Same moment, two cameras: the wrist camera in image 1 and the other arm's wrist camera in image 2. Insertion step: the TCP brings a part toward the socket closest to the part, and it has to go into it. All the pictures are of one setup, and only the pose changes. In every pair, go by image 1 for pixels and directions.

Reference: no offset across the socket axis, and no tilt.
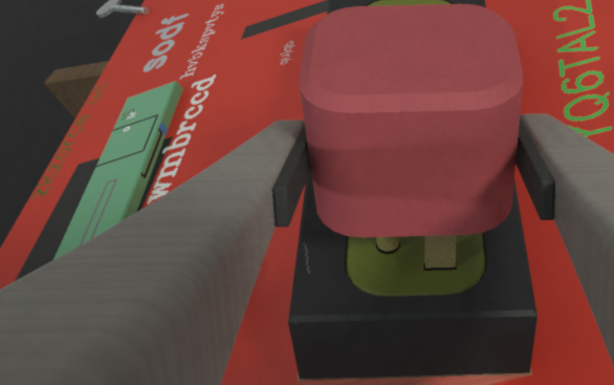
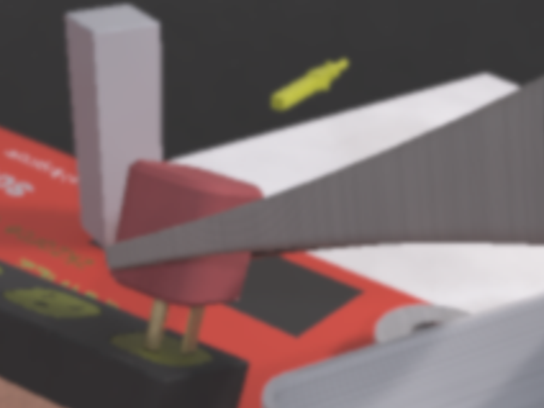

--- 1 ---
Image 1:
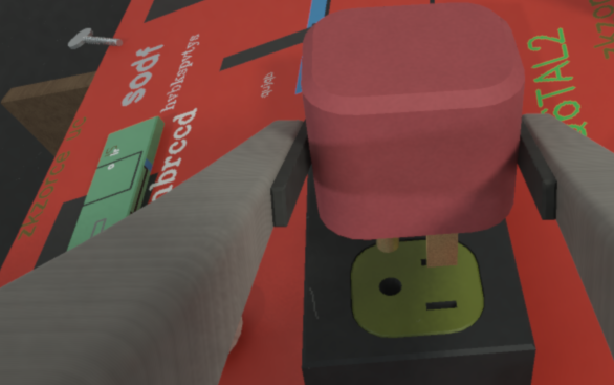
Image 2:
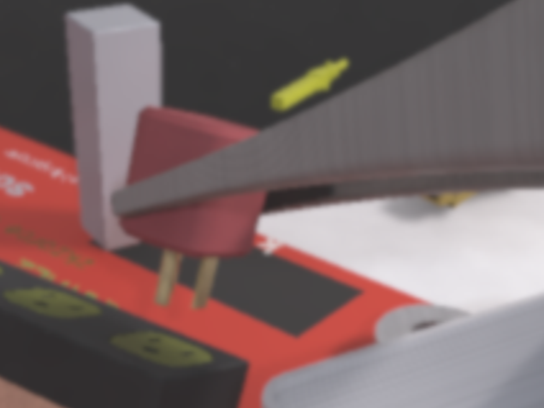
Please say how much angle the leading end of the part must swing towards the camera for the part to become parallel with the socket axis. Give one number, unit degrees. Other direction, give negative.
0
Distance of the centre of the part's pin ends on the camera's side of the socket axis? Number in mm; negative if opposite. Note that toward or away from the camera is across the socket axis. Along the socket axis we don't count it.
0.2
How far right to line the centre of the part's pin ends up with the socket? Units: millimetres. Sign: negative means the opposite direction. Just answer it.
0.0
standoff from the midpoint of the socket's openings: 14.1 mm

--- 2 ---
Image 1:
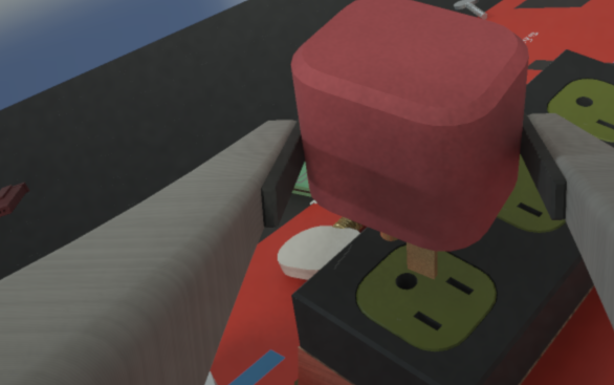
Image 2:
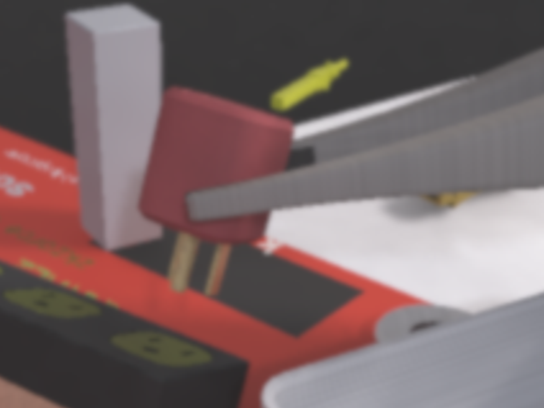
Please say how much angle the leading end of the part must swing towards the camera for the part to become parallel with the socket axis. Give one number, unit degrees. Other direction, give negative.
2
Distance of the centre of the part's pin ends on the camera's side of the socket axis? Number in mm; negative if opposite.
2.8
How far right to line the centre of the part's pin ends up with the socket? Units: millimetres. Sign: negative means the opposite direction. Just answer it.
2.3
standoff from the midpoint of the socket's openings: 19.5 mm

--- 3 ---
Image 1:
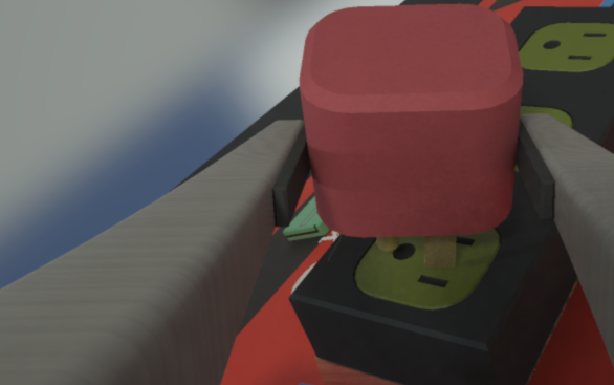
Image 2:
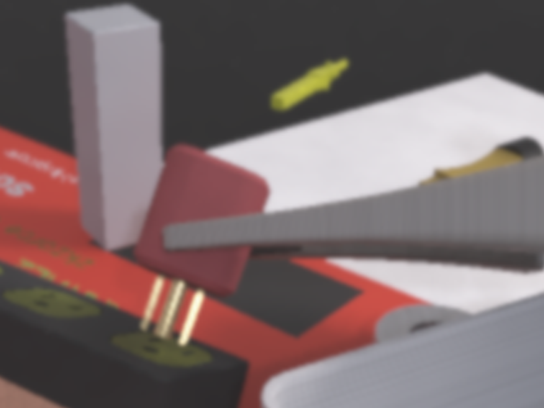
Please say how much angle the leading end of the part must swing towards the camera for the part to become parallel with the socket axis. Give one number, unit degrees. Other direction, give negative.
10
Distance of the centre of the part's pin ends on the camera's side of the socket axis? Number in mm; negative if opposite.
-0.9
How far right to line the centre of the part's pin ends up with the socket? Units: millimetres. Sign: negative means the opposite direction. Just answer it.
1.4
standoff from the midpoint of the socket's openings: 3.6 mm
